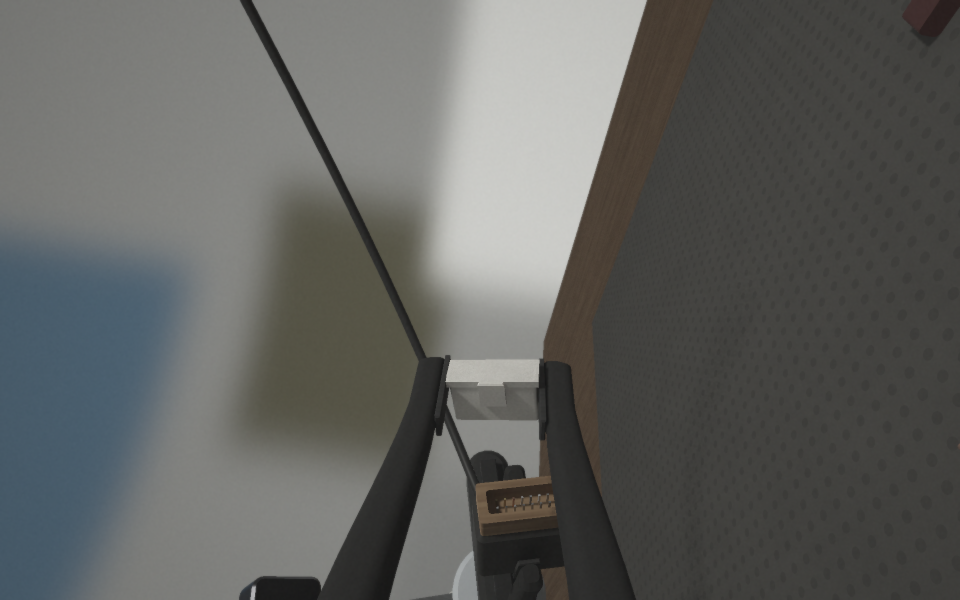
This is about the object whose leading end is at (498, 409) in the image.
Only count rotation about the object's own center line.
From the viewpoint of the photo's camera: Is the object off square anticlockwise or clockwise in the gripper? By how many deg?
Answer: Clockwise, 3.0°

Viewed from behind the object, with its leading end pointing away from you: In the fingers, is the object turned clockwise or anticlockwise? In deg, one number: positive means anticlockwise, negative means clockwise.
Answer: -3.0

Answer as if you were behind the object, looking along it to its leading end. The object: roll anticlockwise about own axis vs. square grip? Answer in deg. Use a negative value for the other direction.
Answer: -3.0
